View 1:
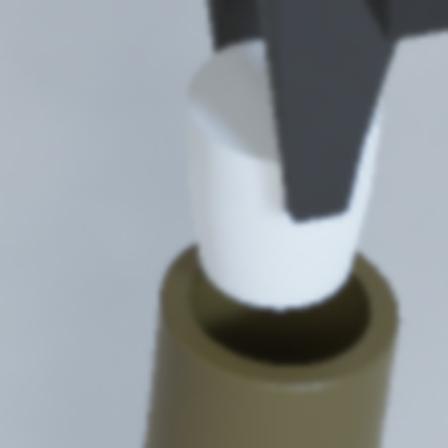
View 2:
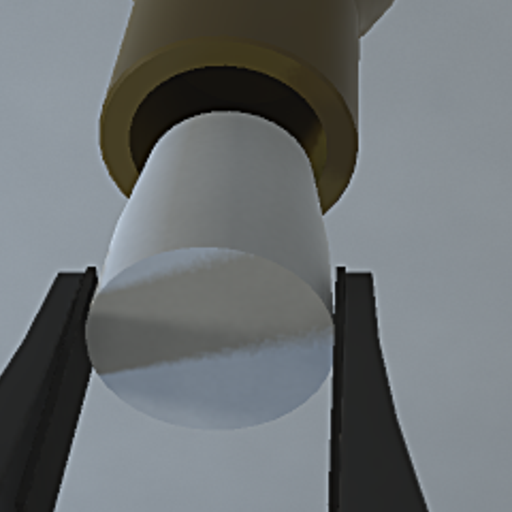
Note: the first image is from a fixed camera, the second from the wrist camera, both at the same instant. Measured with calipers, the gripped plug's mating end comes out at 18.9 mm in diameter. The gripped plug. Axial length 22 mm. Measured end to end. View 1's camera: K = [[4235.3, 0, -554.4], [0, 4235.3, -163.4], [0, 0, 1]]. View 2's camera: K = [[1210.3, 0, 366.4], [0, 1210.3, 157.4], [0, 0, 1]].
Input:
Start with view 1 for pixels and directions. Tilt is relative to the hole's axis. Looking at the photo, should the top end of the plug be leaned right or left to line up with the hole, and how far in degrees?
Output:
Right, 3°

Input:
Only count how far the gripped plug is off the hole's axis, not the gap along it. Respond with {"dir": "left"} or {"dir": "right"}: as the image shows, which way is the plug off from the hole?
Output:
{"dir": "left"}

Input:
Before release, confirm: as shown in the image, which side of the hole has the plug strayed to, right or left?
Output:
Left

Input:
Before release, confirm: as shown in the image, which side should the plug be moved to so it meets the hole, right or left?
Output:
Right
